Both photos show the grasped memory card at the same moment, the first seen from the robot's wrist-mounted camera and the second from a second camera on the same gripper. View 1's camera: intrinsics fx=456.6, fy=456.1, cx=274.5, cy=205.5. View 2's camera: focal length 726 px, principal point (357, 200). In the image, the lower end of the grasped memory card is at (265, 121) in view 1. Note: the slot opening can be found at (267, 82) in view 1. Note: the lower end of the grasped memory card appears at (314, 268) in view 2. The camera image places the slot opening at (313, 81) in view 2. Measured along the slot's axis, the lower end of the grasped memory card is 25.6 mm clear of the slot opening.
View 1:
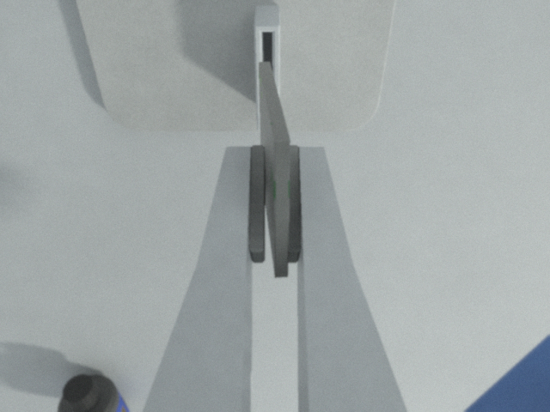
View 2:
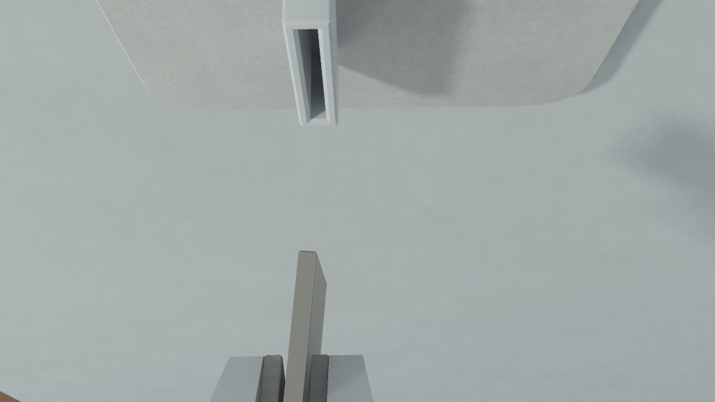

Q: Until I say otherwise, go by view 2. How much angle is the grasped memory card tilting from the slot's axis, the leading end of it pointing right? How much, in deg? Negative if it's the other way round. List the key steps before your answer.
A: Leading end at (314, 268)
10 mm back along its center line: (307, 345)
If it were straight, that would be at (313, 344)
The difference has a component of 6.7 px left
At about 7.89 px/mm, that's 6.7 / 7.89 = 0.8 mm
Its back end leans asin(0.8 / 10) = 5° that way, so its leading end points right
So: 5

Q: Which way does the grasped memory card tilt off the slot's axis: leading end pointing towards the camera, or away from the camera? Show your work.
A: If it were straight, the grasped memory card would be seen about 75° from end-on
It's seen about 81° from end-on
Its back end leans 81 - 75 = 6° away from the camera, so its leading end points towards the camera
So: towards

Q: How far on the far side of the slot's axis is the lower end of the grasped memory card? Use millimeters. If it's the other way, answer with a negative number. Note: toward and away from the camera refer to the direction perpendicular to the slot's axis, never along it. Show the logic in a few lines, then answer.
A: View 2: leading end at (314, 268), slot at (313, 81)
View 1: leading end at (265, 121), slot at (267, 82)
Let g be the gap along the axis, d the offset away from view 2's camera, and s the offset to the right in view 2
s ≈ 0.4 mm
In view 2 it looks 24.1 mm out along the axis: 0.87 g + 0.5 d = 24.1
In view 1 it looks 7.6 mm out along the axis: 0.43 g - 0.9 d - 0.03 s = 7.6
Solving: g = 25.5 mm, d = 3.7 mm
So: 3.7

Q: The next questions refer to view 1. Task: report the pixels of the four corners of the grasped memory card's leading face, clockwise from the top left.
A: (258, 61), (269, 61), (271, 173), (261, 173)

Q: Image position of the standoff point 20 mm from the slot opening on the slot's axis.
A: (266, 124)

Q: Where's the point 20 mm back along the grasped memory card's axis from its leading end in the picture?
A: (274, 173)

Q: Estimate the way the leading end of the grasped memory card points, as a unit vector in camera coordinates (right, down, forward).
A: [-0.09, -0.57, 0.82]

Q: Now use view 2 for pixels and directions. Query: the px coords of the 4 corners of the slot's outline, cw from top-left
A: (297, 31), (317, 31), (326, 121), (310, 122)

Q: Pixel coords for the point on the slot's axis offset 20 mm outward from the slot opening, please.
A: (312, 217)

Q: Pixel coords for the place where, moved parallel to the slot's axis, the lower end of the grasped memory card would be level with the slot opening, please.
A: (316, 95)

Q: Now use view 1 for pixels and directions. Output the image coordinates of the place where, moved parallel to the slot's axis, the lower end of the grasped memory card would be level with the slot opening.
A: (266, 67)

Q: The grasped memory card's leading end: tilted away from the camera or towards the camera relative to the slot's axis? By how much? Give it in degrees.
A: 6 degrees away

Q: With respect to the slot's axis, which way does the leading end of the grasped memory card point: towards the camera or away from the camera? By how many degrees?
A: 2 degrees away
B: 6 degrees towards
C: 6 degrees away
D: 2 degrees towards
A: C
